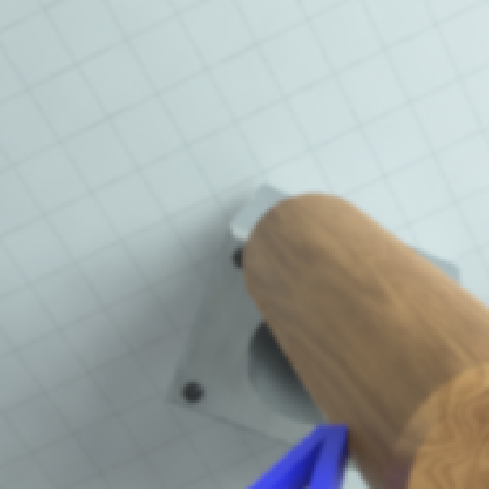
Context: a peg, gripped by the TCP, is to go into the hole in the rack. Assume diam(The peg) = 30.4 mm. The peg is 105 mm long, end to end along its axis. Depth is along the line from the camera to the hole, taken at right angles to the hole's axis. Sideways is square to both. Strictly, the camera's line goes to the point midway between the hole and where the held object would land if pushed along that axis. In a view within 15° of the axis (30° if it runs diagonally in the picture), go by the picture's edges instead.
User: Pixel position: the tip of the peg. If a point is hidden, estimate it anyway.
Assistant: (312,260)

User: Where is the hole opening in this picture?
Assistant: (313,364)

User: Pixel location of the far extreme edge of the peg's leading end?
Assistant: (296,317)

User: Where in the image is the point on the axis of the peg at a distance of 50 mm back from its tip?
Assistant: (379,335)

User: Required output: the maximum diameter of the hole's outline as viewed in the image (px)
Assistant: 134 px

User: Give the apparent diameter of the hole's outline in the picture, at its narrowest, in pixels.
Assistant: 121 px

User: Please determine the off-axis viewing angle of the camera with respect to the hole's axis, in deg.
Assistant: 22 degrees

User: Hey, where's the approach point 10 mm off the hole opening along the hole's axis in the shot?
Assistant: (308,381)

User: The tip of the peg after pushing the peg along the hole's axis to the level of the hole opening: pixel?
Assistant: (315,253)

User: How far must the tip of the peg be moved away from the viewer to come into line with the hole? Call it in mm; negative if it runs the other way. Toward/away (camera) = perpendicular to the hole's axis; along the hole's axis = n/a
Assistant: 25.7

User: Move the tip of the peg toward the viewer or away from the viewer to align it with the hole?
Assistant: away

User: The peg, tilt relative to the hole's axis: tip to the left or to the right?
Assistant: left

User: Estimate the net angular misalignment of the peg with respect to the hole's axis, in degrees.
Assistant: 19 degrees
